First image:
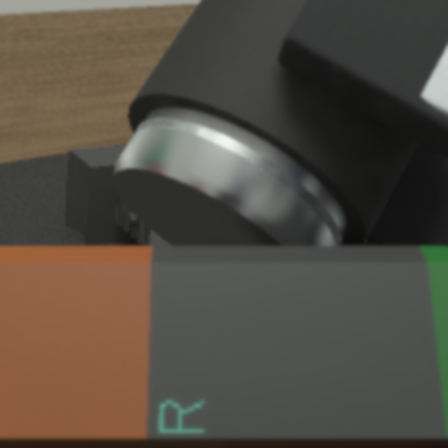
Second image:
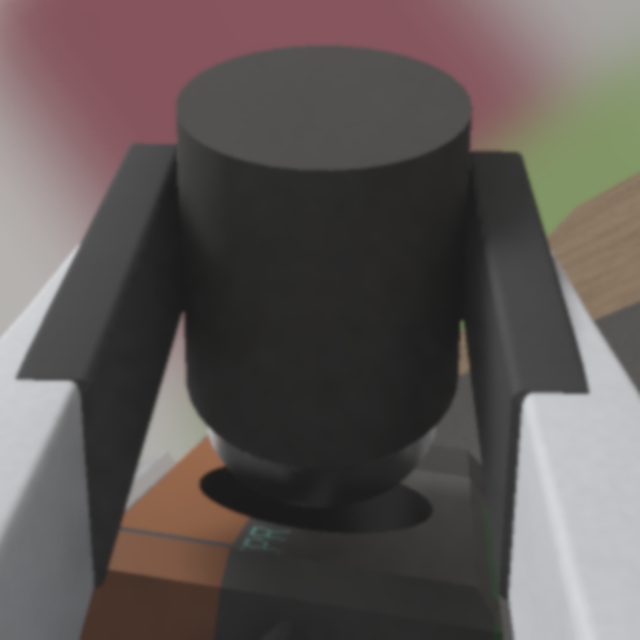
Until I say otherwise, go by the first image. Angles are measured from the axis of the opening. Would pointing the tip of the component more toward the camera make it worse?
No
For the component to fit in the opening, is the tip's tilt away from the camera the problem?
Yes
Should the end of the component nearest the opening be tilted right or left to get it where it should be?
right
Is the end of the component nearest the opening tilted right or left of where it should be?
left
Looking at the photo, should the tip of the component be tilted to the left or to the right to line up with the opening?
To the right.
